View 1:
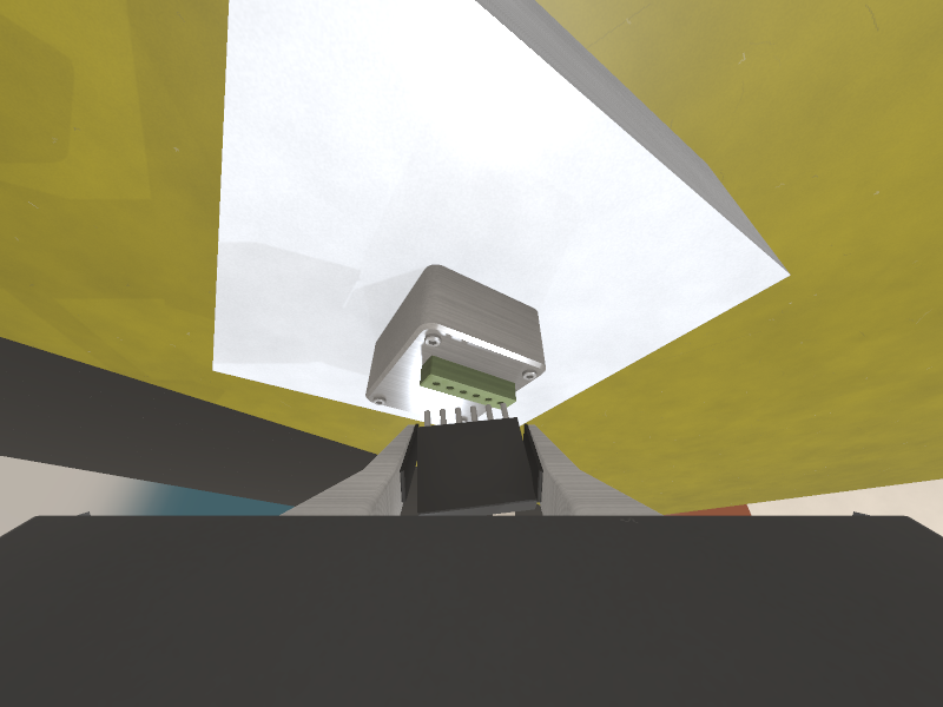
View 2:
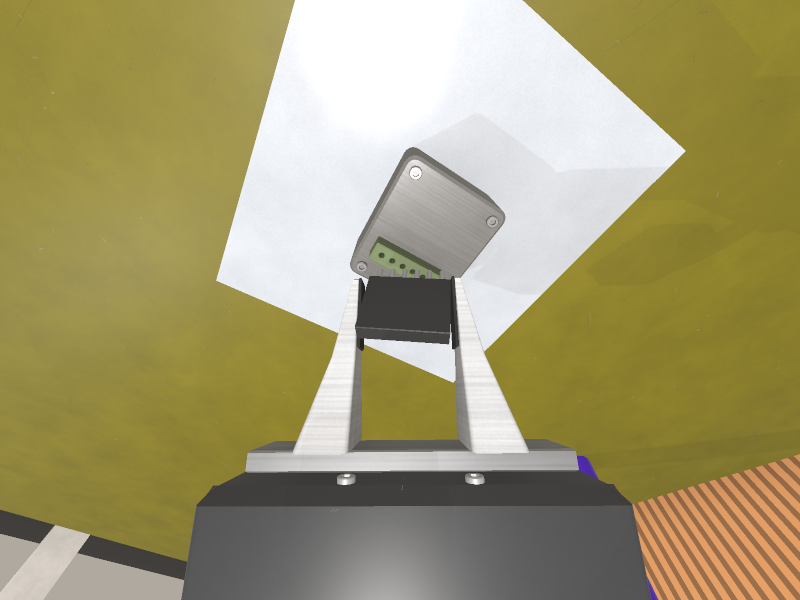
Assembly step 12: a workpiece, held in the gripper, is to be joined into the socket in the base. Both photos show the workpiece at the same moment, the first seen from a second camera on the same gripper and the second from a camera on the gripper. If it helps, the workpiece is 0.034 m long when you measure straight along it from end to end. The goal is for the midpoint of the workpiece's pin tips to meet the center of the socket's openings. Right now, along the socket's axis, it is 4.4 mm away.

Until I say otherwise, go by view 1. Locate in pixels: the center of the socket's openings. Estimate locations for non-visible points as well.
(469, 394)

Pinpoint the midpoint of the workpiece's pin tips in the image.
(465, 408)

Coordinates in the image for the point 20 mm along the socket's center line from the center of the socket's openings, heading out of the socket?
(469, 452)

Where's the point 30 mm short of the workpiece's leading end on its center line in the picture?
(476, 495)

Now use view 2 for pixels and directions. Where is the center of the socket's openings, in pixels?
(407, 269)

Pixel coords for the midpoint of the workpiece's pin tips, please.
(411, 271)

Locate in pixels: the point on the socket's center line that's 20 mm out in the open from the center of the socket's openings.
(408, 294)

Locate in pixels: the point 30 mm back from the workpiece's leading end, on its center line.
(403, 326)

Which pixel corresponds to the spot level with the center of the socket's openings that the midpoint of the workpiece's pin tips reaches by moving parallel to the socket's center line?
(411, 266)

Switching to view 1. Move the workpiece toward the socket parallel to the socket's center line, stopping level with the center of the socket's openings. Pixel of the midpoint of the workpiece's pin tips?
(465, 396)

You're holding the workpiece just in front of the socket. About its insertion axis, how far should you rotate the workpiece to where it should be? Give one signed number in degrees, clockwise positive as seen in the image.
+32°

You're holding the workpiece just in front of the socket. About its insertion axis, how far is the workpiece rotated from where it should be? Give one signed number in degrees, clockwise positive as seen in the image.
-32°

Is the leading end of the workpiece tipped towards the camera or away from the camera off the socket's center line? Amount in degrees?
Away, 11°

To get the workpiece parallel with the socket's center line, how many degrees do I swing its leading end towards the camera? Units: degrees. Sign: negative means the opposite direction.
+11

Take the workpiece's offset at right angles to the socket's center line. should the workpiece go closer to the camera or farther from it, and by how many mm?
closer to the camera, 1.6 mm

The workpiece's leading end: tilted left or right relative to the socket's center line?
Left

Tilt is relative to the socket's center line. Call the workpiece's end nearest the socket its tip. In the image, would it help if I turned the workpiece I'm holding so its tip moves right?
Yes

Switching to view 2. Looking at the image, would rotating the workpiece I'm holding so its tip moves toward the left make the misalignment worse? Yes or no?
No

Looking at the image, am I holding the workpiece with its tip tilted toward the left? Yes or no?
No
